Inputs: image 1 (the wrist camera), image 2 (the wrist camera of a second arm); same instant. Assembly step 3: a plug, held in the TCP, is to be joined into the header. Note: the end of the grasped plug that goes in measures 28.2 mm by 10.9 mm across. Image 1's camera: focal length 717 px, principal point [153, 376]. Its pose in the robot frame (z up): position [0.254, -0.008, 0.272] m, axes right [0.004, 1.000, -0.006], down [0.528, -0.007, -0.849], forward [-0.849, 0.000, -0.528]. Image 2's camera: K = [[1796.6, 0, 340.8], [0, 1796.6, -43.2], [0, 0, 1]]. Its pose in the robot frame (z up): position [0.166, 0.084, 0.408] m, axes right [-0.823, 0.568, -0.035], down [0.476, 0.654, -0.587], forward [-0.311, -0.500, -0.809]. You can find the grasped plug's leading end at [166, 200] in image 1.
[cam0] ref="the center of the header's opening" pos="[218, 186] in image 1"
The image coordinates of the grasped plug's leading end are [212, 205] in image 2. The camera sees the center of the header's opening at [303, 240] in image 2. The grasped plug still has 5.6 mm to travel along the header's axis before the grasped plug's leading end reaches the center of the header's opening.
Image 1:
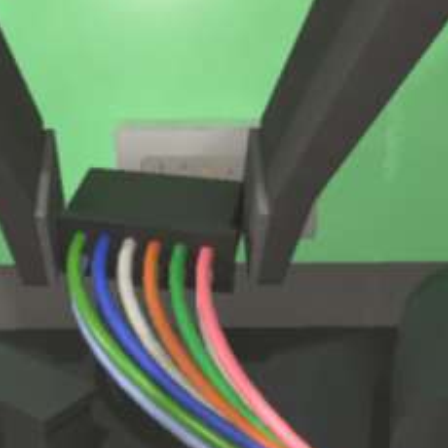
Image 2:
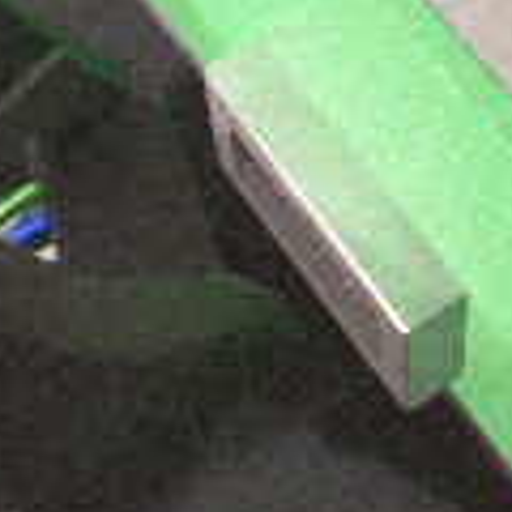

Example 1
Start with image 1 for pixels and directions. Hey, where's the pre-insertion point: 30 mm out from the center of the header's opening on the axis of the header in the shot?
[235, 247]
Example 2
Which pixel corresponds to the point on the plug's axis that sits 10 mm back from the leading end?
[152, 232]
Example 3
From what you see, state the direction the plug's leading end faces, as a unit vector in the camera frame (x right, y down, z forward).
[0.23, -0.70, 0.67]
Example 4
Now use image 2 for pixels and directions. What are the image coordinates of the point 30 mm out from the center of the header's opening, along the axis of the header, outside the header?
[62, 393]
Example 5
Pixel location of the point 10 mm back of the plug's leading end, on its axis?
[131, 244]
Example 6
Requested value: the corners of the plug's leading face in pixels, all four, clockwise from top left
[157, 82], [188, 121], [268, 331], [239, 300]
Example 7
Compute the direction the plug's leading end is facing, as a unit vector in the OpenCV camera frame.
[0.90, -0.43, -0.02]
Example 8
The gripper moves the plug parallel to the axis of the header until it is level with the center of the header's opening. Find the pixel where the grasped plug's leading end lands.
[254, 179]
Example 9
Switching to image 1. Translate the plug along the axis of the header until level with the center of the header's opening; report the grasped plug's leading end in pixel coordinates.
[165, 190]
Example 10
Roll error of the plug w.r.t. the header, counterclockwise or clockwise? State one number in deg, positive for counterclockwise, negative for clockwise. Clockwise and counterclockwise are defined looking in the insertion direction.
0
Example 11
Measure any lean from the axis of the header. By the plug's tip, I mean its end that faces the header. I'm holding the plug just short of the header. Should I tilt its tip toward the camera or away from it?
Away from the camera.
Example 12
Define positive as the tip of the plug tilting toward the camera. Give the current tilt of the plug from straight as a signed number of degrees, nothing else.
12
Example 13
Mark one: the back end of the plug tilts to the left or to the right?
left
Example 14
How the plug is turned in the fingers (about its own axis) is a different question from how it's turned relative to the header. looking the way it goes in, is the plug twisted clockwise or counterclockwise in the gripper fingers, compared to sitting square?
counterclockwise
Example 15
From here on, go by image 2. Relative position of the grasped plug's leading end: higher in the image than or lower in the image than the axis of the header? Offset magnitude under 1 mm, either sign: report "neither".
higher
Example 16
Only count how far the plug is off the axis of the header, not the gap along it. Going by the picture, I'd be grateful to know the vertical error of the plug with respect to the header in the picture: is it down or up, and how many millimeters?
Up, 9 mm
